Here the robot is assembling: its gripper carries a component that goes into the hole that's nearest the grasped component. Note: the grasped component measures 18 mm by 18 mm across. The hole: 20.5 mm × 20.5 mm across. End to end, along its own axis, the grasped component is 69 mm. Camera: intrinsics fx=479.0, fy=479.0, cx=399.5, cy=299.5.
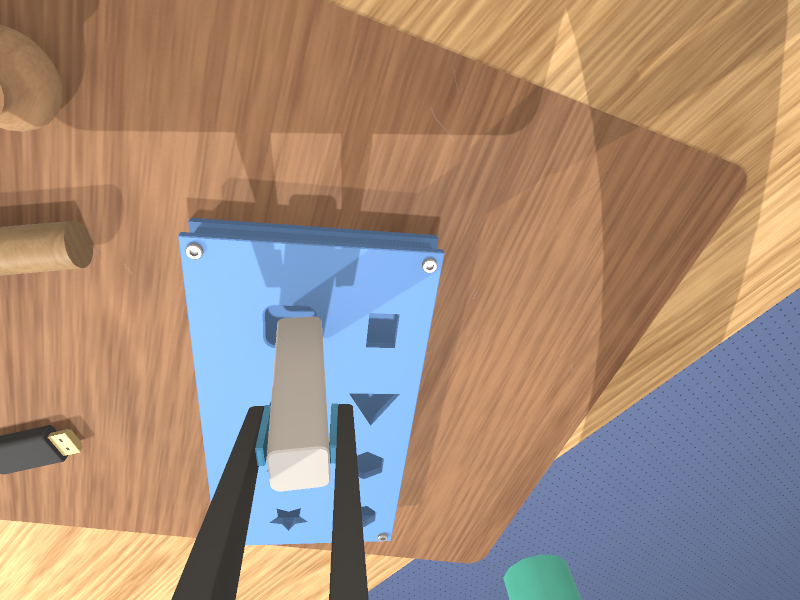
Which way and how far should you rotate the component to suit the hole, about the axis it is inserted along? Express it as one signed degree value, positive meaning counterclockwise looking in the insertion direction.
-4.3°
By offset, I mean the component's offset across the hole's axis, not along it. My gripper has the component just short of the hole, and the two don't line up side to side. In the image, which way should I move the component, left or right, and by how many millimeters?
Left, 4.7 mm
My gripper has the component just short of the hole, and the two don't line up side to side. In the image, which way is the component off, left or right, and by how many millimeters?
Right, 4.7 mm
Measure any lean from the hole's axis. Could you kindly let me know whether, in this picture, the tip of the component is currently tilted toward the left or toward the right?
The tip is tilted toward the left.
